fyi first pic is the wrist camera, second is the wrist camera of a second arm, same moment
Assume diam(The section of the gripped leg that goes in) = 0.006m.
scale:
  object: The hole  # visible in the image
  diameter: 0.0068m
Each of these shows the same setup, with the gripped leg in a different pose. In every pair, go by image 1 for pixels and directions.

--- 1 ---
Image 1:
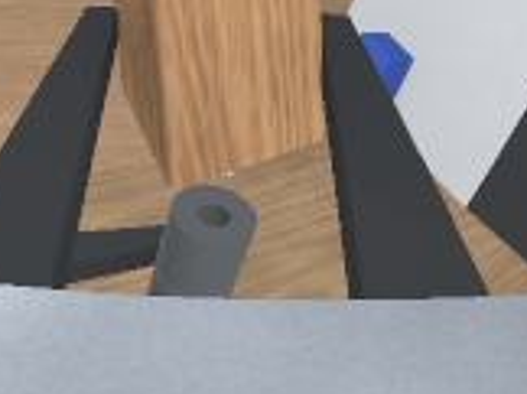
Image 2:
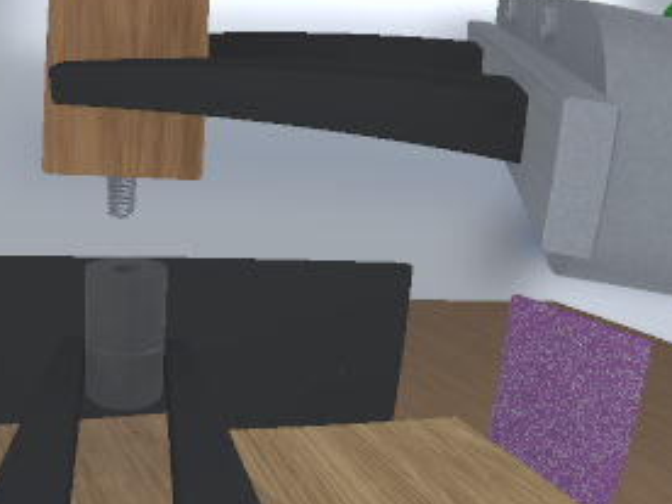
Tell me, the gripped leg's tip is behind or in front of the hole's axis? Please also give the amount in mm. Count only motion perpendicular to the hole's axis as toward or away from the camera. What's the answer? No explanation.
0.8 mm behind
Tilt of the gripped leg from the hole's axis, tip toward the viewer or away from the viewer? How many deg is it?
12° away
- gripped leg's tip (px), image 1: [223, 165]
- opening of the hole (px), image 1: [214, 214]
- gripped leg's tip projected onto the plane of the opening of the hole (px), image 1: [209, 210]

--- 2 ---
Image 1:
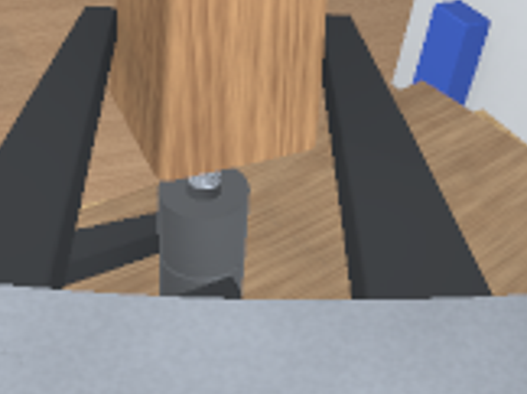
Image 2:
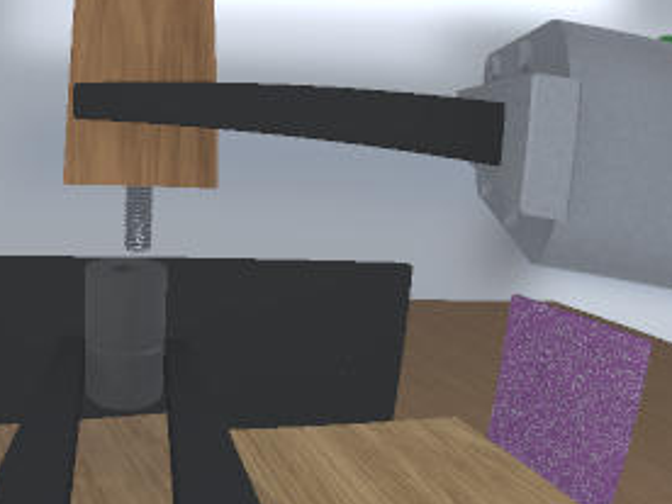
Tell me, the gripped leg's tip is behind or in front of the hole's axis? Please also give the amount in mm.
2.7 mm in front
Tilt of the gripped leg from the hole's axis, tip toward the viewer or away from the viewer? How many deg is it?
0°
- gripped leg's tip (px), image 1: [204, 180]
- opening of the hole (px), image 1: [204, 188]
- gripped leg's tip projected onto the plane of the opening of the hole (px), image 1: [203, 197]

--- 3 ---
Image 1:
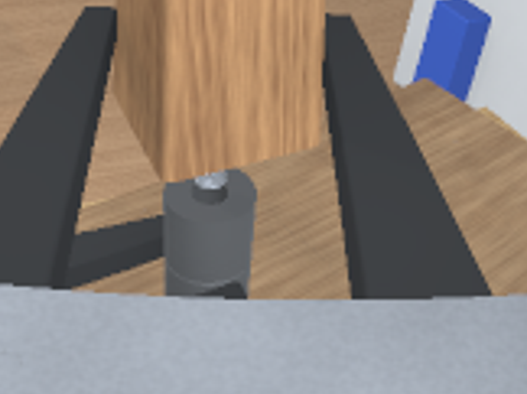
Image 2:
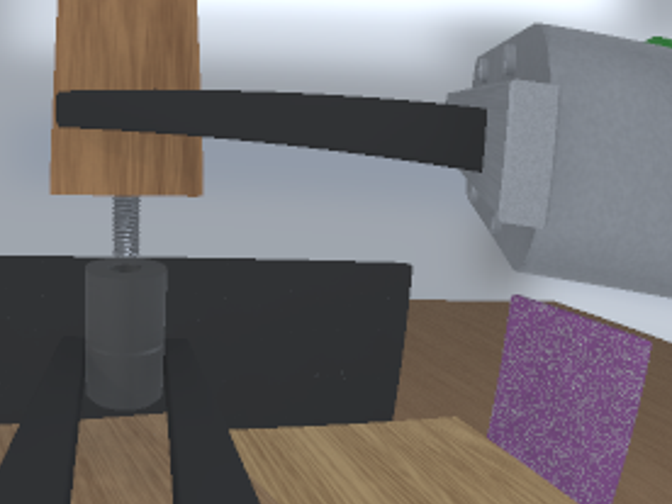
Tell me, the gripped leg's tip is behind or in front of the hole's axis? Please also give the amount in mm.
0.0 mm
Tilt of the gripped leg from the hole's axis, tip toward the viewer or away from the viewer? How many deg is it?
0°
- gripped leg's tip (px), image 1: [210, 179]
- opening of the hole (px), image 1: [210, 191]
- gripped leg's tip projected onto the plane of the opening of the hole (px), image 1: [210, 191]
